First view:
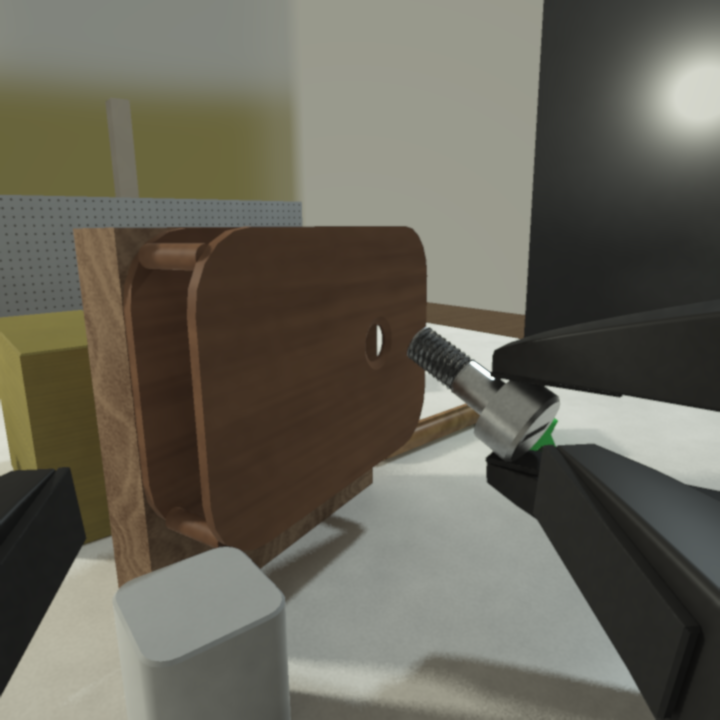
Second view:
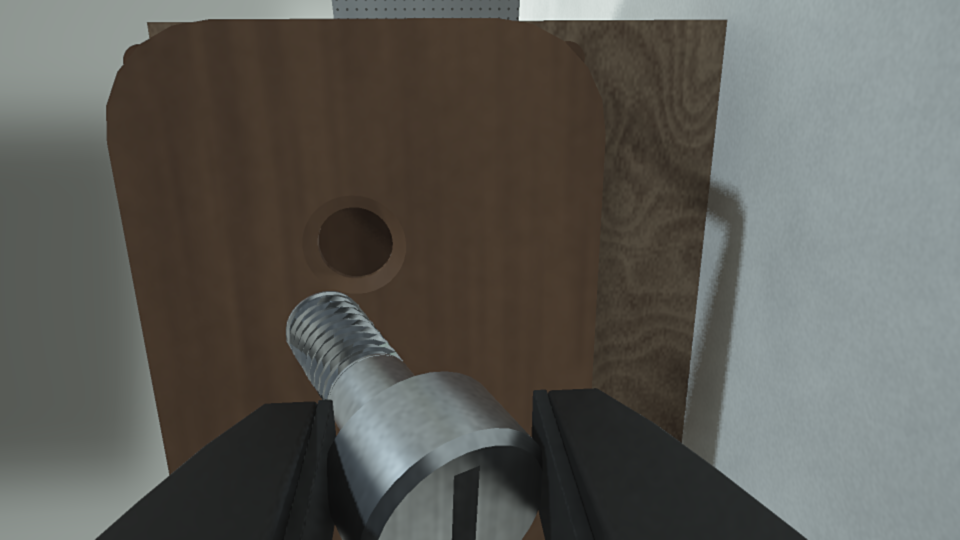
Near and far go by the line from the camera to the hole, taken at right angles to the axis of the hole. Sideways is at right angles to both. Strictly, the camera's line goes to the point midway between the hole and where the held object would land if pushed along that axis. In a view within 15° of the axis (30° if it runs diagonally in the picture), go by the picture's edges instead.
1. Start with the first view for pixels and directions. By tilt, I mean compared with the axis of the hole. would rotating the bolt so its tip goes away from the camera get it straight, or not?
no
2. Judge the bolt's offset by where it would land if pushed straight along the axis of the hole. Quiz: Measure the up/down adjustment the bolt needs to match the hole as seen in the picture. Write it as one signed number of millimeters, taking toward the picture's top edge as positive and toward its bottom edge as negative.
-1.5 mm
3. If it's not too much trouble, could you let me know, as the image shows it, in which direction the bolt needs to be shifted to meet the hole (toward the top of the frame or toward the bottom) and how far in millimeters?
Toward the bottom of the frame, 1.5 mm
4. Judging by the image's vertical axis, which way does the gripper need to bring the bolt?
Down
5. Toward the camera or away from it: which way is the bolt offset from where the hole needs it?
Toward
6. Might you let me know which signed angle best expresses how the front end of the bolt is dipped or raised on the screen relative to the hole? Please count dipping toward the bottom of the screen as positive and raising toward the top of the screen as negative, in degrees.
-28°
